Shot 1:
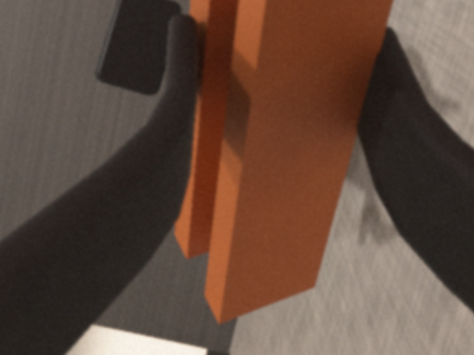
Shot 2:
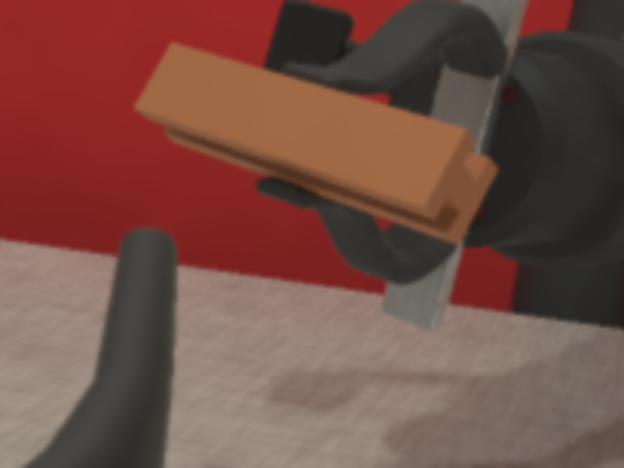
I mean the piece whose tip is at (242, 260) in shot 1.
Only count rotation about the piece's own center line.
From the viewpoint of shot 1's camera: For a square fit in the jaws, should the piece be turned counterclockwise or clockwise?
clockwise

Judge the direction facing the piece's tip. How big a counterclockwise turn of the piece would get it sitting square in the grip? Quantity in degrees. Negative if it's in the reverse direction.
25.2

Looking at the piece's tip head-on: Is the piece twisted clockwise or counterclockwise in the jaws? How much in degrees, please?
25.2° clockwise

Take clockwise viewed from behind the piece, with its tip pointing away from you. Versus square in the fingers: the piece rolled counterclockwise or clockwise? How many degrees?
25.2° counterclockwise
